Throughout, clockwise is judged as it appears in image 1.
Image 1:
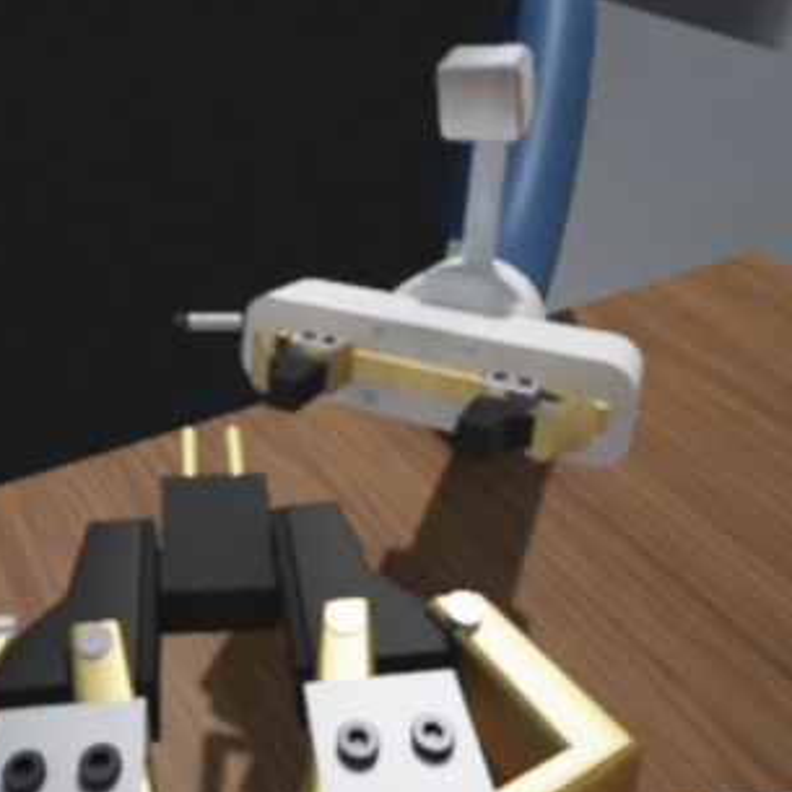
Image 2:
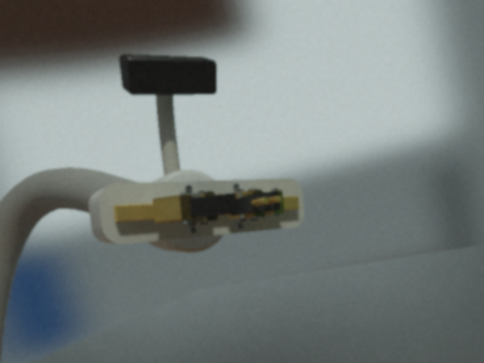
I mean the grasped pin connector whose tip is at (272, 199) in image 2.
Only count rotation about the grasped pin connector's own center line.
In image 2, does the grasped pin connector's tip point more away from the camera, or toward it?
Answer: toward

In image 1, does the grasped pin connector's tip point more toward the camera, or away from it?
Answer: away

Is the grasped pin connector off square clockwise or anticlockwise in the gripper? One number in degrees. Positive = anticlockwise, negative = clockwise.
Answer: -4
